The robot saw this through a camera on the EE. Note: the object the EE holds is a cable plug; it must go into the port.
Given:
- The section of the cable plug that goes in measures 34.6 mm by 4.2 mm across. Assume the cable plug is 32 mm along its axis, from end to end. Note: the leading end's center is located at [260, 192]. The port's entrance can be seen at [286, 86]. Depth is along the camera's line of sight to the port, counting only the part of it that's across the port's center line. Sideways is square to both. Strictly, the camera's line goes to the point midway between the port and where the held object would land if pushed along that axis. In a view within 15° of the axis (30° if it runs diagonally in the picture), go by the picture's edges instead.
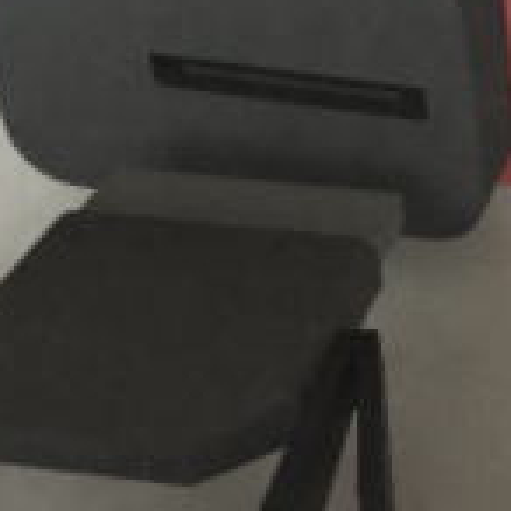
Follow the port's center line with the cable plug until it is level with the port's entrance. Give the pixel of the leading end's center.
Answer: [293, 148]
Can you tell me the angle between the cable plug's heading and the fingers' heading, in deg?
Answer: 8 degrees
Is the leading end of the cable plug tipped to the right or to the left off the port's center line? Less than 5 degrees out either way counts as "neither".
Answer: neither
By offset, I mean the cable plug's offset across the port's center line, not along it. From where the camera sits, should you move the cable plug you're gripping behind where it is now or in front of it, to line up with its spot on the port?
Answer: In front
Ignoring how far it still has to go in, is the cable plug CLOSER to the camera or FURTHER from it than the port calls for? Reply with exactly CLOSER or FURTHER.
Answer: FURTHER
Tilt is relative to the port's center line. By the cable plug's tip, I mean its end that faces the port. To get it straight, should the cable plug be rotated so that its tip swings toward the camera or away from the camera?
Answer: Toward the camera
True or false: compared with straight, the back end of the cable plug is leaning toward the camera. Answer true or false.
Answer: true
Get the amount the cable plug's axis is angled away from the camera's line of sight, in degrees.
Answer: 50 degrees
